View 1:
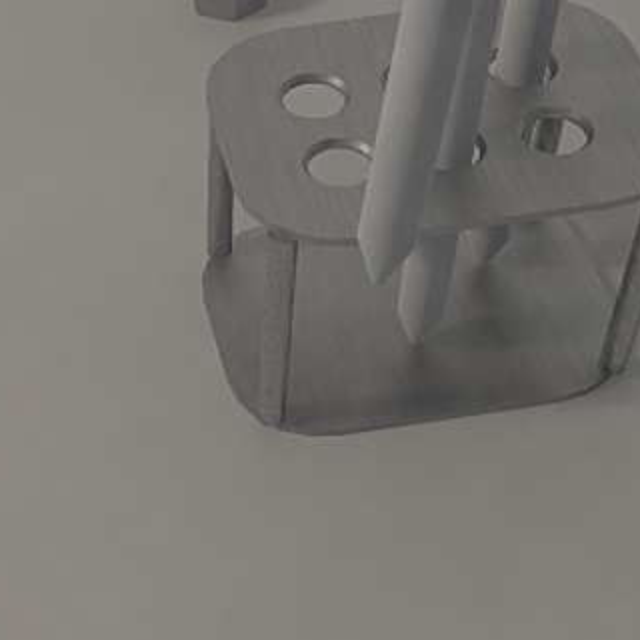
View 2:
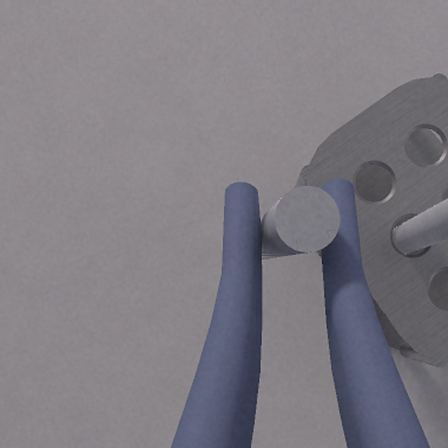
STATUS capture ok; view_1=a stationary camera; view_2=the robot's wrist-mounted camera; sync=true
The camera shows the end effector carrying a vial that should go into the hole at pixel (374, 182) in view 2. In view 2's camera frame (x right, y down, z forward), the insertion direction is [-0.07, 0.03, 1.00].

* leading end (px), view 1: [378, 279]
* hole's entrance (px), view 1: [340, 161]
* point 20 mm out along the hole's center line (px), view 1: [350, 57]
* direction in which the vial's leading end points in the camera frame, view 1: [-0.01, 0.62, 0.79]
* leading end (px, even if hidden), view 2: [256, 244]
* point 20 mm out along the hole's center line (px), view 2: [388, 169]
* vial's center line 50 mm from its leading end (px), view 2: [273, 235]
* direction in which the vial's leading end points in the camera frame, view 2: [-0.12, -0.02, 0.99]
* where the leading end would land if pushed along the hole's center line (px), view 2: [255, 246]
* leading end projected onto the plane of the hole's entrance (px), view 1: [372, 322]
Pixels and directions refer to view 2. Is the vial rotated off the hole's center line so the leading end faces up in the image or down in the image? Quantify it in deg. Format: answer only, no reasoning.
up, 3 degrees
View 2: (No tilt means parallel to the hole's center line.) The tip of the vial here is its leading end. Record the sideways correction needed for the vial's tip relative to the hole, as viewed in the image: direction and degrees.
Right, 3°
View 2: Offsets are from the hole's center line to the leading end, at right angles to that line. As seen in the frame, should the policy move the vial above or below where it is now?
Above
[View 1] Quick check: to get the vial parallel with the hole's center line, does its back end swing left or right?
left
